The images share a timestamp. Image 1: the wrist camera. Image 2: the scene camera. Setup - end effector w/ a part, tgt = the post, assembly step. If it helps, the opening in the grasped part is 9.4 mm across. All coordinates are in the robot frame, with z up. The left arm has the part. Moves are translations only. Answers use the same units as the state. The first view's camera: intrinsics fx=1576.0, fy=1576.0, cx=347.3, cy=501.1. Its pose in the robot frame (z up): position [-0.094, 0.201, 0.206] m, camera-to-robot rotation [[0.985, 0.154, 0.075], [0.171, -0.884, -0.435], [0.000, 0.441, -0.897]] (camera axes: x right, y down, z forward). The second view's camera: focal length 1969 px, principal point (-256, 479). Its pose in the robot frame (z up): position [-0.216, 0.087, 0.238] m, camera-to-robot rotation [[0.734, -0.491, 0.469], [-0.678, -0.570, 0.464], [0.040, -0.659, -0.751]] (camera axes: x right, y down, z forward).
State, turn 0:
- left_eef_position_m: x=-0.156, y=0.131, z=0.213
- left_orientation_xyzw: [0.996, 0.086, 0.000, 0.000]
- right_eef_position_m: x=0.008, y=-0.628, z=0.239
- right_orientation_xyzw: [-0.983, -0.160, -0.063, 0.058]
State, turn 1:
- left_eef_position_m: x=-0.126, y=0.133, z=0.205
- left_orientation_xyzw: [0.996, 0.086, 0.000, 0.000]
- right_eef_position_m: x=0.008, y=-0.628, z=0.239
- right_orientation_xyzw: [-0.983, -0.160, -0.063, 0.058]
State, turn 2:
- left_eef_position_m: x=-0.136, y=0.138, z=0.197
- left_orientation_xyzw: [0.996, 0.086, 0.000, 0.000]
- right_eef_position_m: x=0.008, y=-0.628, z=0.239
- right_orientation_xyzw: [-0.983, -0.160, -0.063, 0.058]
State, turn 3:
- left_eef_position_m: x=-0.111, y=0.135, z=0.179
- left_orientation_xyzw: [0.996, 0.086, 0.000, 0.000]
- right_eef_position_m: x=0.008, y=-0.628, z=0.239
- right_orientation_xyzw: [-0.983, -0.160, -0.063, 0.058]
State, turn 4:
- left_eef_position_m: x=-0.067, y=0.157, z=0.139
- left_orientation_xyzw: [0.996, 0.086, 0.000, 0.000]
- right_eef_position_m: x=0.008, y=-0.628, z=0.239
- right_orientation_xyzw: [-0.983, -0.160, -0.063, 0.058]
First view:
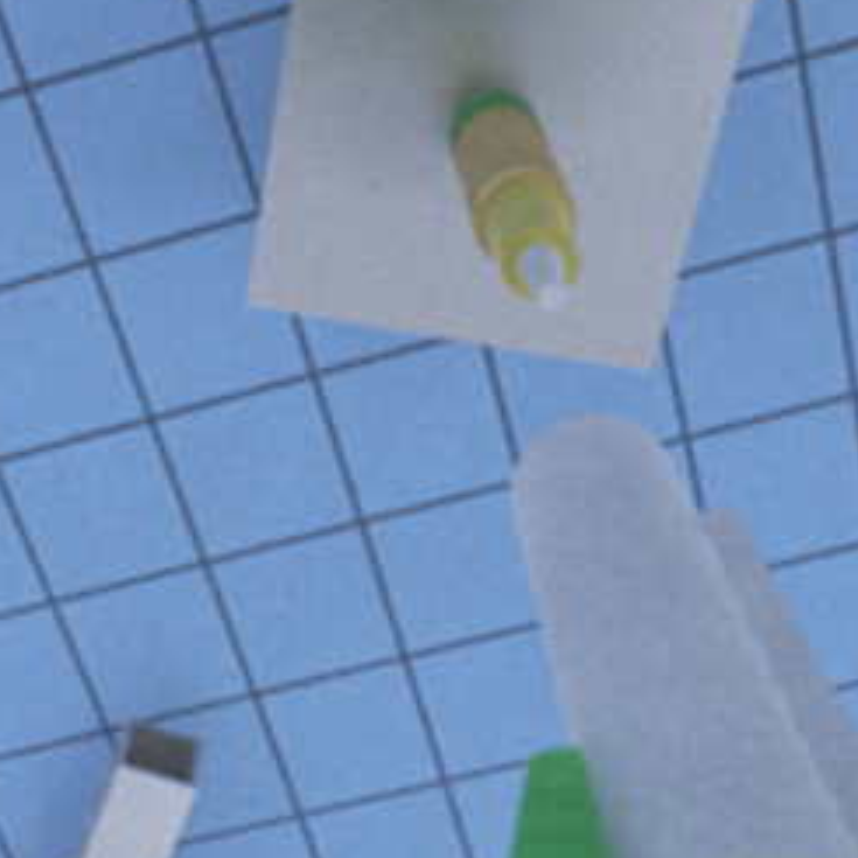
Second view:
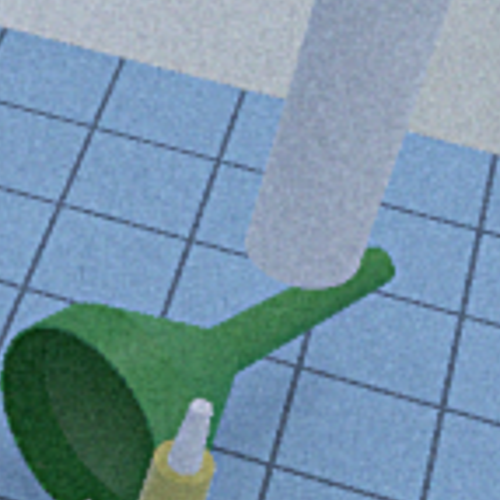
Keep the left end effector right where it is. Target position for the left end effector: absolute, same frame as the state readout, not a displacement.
x=-0.067, y=0.157, z=0.139
